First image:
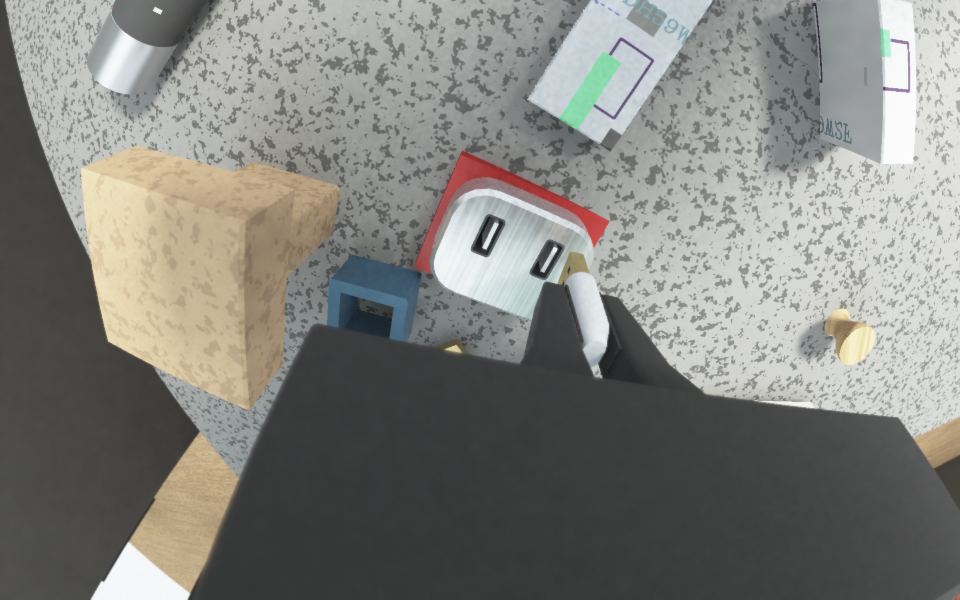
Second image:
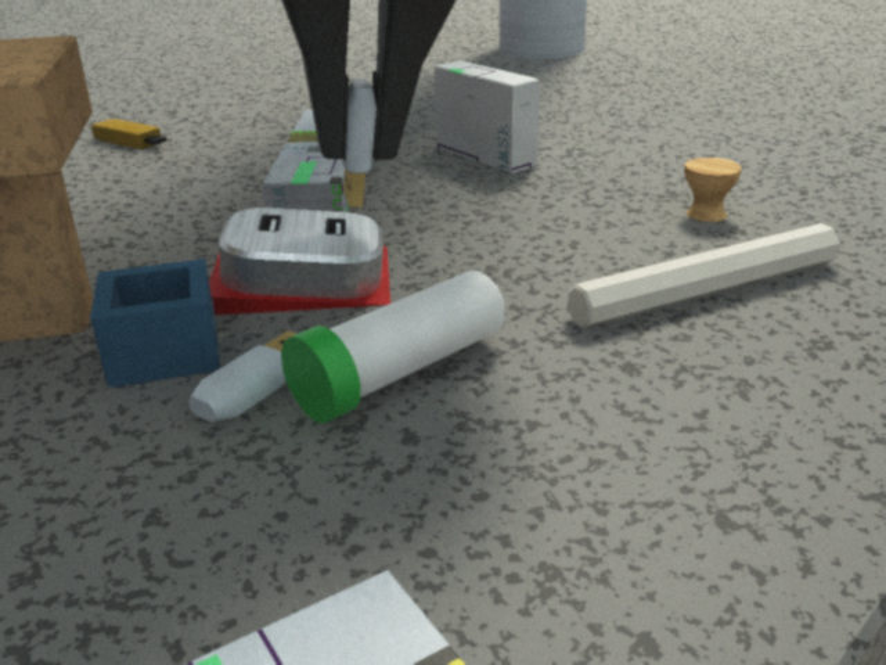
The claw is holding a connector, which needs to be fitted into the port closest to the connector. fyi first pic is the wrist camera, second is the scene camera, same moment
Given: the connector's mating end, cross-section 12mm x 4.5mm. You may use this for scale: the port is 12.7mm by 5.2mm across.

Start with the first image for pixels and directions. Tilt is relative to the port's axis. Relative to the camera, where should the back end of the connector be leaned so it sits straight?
Toward the camera
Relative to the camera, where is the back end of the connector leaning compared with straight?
Away from the camera
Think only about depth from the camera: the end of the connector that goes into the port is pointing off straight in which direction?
Toward the camera
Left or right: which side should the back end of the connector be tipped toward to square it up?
Right
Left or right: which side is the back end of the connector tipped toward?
Left
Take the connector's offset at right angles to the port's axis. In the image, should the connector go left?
Yes
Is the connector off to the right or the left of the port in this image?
The right
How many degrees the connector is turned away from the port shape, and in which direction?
10° counterclockwise
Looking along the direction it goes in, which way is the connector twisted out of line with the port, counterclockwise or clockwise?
It's twisted 10° counterclockwise out of line.
